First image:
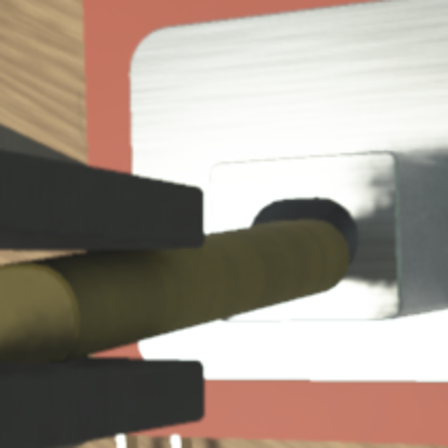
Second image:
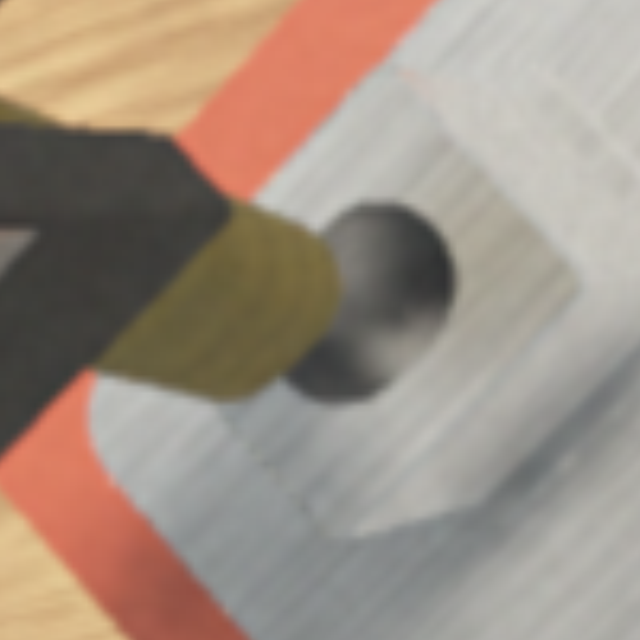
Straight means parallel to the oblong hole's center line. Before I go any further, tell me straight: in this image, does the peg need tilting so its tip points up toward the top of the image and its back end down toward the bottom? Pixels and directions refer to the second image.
Yes
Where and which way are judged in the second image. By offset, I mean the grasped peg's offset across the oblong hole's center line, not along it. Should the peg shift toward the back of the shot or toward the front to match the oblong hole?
Toward the front
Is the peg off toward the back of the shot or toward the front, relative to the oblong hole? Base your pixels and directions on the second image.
Toward the back
